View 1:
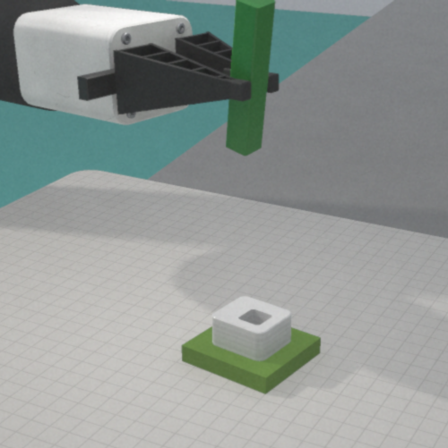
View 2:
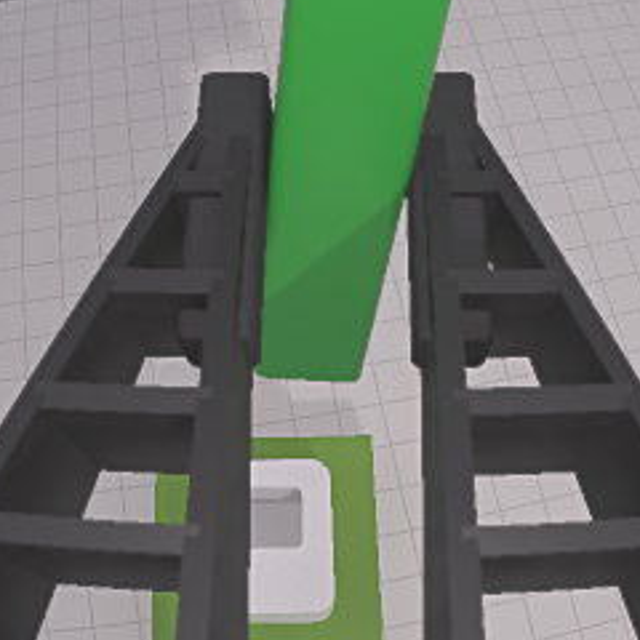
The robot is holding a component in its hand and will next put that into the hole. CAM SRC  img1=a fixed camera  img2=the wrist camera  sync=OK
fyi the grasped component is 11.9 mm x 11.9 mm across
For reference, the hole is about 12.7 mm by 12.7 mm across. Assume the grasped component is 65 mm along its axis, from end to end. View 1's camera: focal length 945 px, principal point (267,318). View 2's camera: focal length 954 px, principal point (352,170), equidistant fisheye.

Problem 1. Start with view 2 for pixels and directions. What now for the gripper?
Tilt the component's tail end 6° left and 10° down in the image, pivoting on its lower end. Turn it 3° counterclockwise, as seen from its tail end. Shift the component 9 mm left. Then slide it straight in.
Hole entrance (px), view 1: (255,317)
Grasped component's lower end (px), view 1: (243,146)
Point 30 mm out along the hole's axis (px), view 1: (255,260)
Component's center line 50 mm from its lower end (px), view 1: (252,36)
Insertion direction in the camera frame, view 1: [-0.01, 0.88, 0.48]
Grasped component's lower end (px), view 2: (308,336)
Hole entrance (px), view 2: (270,517)
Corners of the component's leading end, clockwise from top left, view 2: (257,290), (359,297), (361,383), (252,377)
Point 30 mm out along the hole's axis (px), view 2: (260,475)
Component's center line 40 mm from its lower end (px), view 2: (352,56)
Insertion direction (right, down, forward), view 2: [-0.02, 0.56, 0.82]
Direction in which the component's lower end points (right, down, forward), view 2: [-0.12, 0.70, 0.71]
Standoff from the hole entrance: 88 mm
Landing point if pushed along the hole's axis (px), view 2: (316,518)
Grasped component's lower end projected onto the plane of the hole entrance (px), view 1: (243,324)
